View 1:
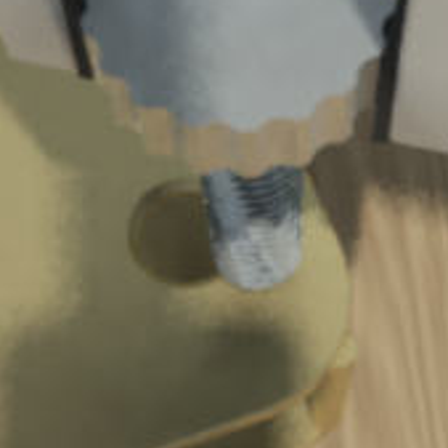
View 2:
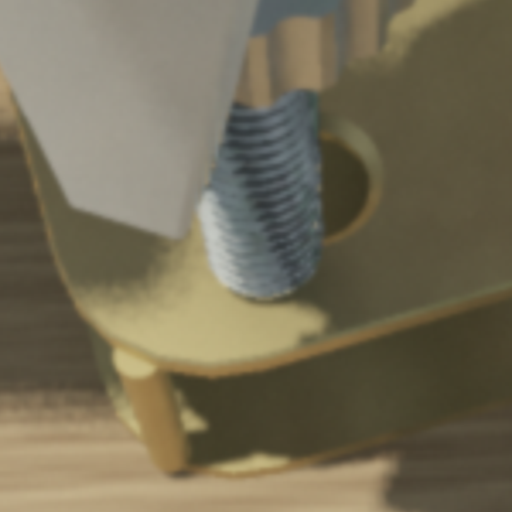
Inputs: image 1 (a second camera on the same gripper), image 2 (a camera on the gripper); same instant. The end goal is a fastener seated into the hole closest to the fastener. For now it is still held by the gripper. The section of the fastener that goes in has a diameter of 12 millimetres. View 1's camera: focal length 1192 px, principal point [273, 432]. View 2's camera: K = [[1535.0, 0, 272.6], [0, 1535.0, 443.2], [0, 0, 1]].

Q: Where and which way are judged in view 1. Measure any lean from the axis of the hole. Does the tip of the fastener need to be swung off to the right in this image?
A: No.

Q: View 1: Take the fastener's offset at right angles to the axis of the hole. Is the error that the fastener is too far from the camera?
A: No

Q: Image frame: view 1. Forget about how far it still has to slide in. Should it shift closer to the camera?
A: No

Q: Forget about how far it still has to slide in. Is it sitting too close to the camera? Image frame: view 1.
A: Yes

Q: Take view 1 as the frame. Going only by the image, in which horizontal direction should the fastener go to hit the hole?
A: Leftward

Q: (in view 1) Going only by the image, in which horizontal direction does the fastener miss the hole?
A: Rightward
